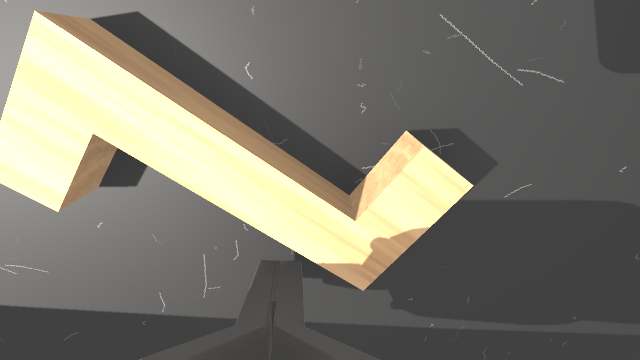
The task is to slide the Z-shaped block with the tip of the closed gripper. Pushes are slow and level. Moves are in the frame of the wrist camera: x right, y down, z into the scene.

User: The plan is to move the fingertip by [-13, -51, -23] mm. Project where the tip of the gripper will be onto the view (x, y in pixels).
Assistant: [221, 119]

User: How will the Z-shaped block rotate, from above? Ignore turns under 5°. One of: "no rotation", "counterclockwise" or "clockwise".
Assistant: counterclockwise

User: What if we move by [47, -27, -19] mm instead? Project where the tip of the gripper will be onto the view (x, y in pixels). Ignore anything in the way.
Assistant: [439, 209]
